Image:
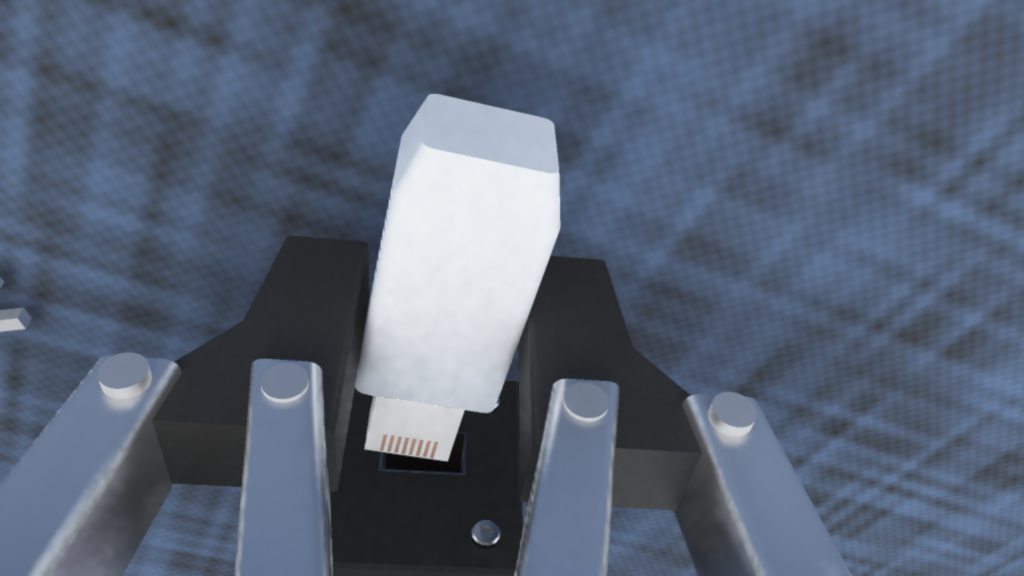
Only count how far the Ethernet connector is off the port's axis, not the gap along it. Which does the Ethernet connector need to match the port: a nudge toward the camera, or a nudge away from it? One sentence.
It needs a nudge away from the camera.
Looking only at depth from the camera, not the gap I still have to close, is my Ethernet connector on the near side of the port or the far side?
It's on the near side.
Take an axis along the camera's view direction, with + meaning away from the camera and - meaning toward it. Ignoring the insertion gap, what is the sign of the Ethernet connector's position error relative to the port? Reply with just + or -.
-
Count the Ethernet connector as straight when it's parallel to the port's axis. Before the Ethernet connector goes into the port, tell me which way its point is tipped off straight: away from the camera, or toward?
Toward
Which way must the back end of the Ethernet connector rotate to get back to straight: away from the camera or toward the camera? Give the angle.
Toward the camera, 3°
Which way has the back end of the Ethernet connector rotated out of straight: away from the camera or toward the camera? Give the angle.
Away from the camera, 3°
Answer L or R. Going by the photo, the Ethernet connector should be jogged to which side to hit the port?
R
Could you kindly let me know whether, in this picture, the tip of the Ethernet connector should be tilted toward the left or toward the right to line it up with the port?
The tip should be tilted toward the right.
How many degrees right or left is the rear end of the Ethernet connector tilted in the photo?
8° right.
